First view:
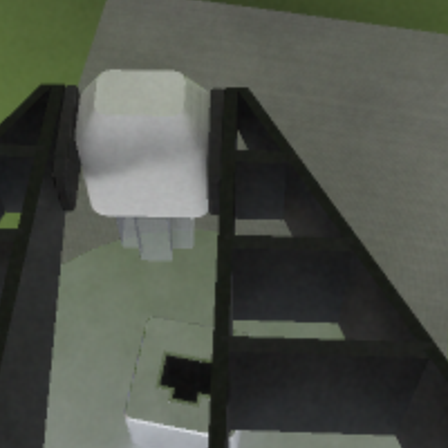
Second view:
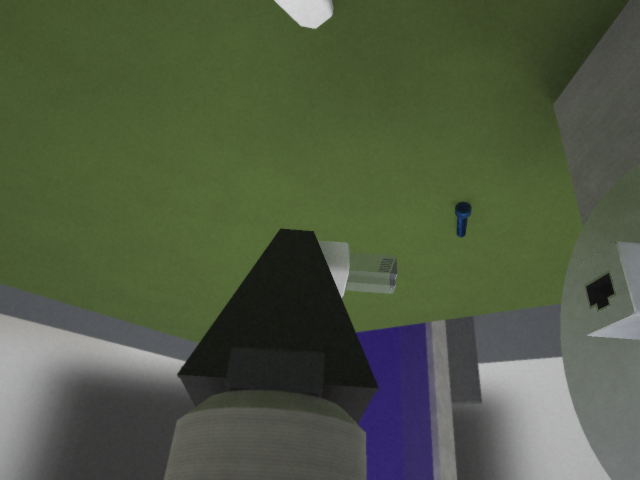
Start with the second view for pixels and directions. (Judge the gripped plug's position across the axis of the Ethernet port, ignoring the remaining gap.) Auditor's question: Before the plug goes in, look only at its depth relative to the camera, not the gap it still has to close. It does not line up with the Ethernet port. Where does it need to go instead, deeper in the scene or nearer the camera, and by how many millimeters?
Nearer the camera, 3 mm
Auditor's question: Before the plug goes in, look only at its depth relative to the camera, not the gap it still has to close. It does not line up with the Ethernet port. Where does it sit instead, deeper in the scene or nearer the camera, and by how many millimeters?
Deeper in the scene, 3 mm
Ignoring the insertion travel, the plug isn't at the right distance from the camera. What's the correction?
Bring it closer to the camera.
